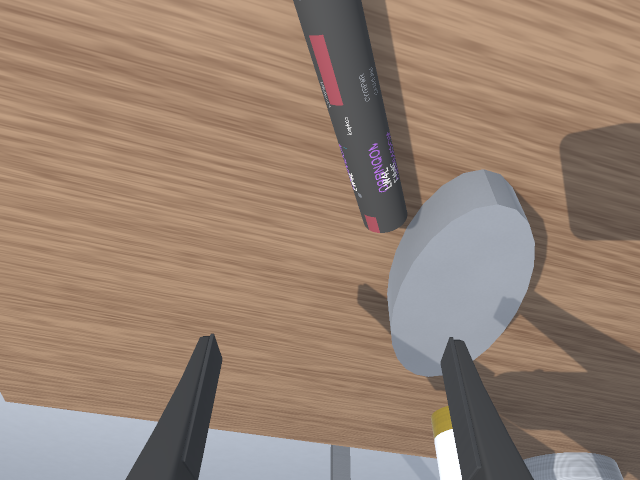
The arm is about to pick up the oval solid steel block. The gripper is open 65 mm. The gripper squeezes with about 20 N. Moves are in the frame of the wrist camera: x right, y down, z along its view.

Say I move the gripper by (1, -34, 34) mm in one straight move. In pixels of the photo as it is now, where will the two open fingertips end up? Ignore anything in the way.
(243, 231) and (421, 233)

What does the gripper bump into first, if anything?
The oval solid steel block
